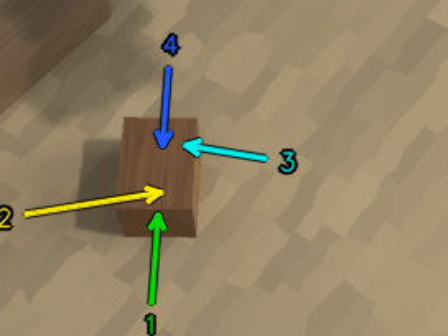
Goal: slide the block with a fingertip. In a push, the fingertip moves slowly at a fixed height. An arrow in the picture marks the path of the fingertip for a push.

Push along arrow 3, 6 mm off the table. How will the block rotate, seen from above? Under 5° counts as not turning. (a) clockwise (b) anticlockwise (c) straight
b
